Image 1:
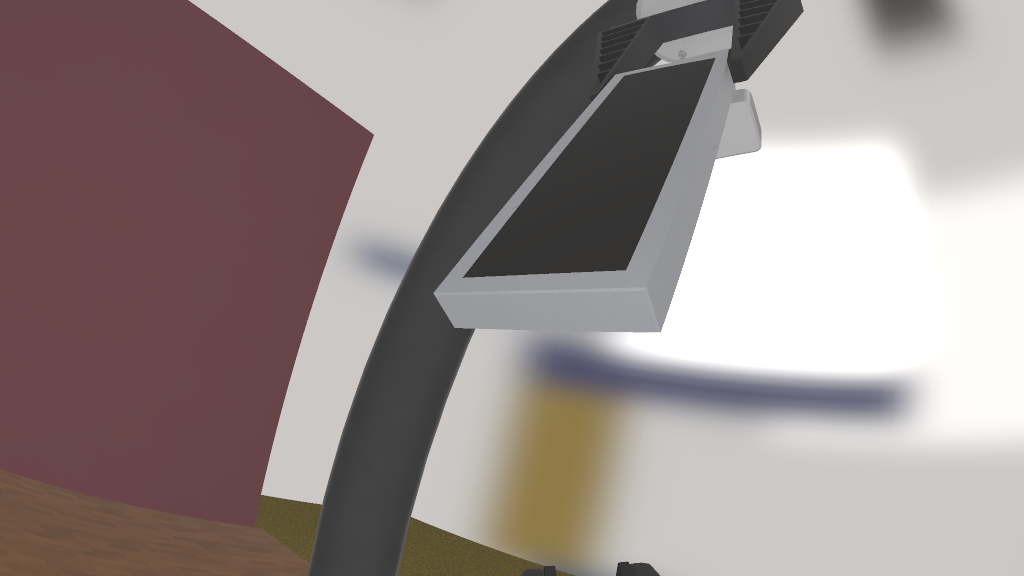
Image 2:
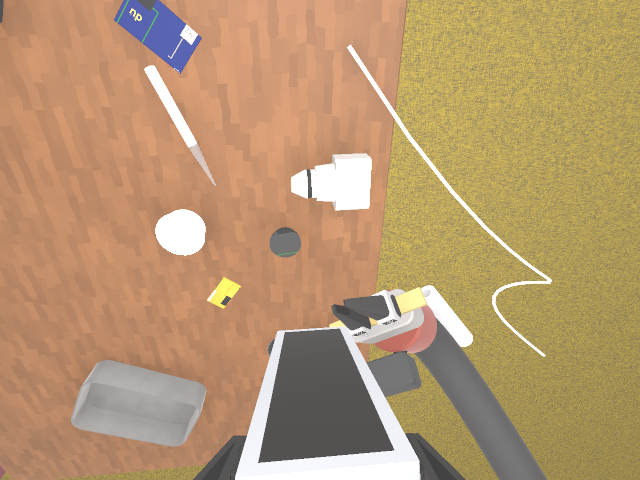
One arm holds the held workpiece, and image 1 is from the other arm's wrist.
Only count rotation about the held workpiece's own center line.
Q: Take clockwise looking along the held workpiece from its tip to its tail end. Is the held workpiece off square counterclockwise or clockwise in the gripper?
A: clockwise

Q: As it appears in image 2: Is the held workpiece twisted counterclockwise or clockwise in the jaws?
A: counterclockwise
